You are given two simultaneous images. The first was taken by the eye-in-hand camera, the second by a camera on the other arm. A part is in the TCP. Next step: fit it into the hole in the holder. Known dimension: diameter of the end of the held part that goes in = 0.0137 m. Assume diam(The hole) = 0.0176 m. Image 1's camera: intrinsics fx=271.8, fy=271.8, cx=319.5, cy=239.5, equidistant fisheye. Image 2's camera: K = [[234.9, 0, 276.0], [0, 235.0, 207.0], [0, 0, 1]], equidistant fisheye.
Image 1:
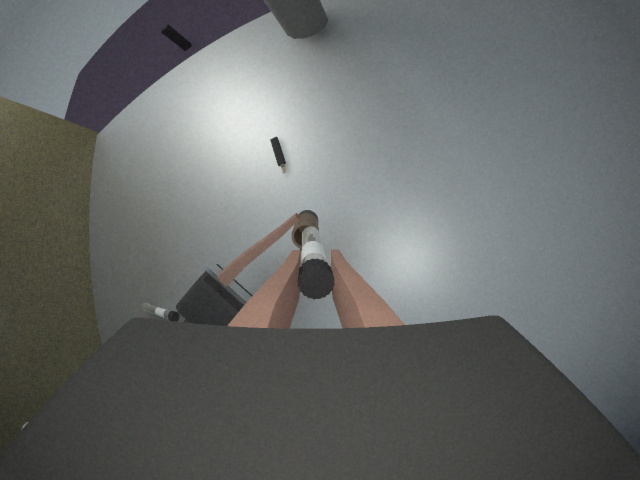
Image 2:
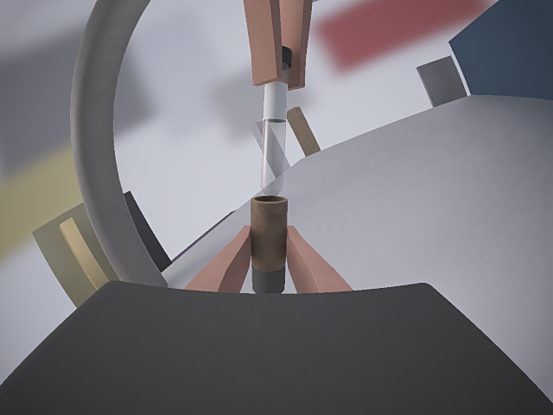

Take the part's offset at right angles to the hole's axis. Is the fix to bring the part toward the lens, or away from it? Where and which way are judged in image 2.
Toward the lens, 5.0 mm.

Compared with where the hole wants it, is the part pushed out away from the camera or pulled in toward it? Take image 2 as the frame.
Pushed out

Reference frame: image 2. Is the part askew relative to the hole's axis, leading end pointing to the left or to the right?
left

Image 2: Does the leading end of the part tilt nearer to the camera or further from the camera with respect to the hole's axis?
nearer

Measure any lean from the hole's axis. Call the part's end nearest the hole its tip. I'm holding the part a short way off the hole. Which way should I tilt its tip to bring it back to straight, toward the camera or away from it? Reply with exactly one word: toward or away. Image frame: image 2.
away
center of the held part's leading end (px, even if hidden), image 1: [310, 233]
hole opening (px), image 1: [305, 236]
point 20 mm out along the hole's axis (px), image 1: [304, 243]
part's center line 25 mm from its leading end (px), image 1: [311, 242]
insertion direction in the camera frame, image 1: [-0.02, -0.27, 0.96]
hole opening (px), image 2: [269, 198]
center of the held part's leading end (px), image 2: [271, 196]
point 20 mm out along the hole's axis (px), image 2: [269, 164]
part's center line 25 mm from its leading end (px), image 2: [273, 154]
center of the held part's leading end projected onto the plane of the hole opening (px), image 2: [271, 197]
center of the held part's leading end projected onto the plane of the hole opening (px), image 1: [310, 233]

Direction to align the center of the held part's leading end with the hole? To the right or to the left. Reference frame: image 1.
left

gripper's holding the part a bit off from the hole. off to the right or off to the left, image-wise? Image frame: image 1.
to the right
